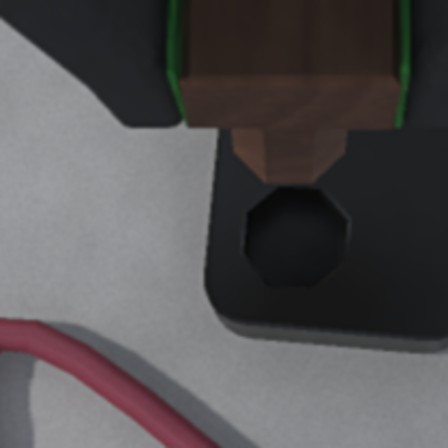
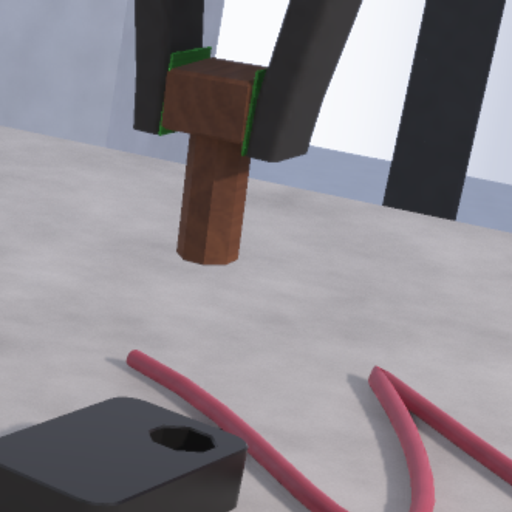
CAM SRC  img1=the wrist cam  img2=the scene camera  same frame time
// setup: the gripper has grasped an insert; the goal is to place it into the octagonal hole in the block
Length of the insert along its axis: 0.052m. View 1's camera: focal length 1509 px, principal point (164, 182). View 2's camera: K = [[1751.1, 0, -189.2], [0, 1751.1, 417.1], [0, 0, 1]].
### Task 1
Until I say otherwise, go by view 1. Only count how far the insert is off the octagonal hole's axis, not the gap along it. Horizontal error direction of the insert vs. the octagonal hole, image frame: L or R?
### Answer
R
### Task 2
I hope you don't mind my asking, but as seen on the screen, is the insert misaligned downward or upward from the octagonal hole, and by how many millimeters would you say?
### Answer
Upward, 3.9 mm
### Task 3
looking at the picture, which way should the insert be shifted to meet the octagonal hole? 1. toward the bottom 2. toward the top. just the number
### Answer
1
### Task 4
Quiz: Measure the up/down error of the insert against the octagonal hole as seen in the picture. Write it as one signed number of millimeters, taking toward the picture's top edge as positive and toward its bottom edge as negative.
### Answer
+3.9 mm
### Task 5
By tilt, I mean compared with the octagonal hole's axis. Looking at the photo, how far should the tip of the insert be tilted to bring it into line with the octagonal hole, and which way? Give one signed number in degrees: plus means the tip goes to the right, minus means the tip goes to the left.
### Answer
2°
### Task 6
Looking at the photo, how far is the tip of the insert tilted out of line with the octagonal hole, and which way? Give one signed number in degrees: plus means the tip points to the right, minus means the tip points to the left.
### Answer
-2°
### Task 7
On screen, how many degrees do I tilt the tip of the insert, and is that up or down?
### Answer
3°, up
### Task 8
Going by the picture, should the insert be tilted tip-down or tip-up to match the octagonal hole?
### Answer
tip-up
